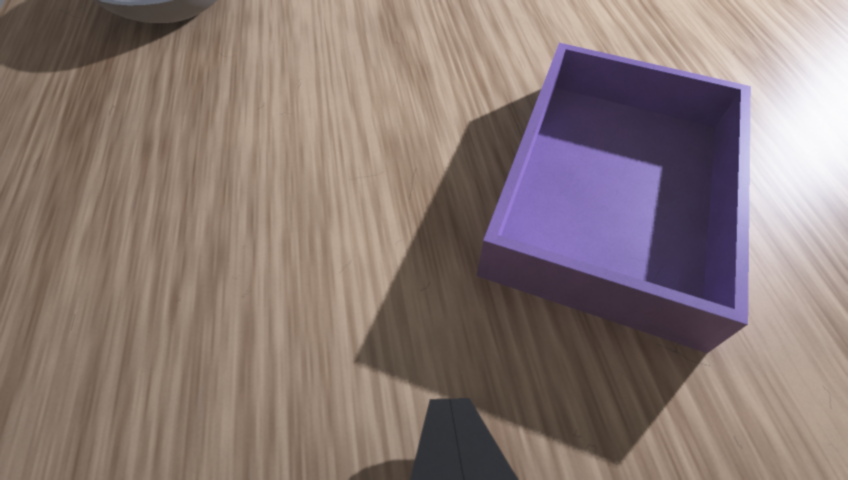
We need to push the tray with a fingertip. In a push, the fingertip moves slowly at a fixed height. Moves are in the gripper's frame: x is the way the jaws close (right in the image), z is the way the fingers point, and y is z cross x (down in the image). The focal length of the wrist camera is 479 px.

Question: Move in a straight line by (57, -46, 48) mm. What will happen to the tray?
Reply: It slides along with almost no turn.

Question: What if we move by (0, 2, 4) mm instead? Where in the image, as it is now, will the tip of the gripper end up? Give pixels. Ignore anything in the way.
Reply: (448, 407)

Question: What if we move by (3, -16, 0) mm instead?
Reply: (460, 360)

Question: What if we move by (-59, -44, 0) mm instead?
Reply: (244, 273)

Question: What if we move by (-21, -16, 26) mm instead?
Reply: (384, 326)

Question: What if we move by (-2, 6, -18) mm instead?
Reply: (448, 463)
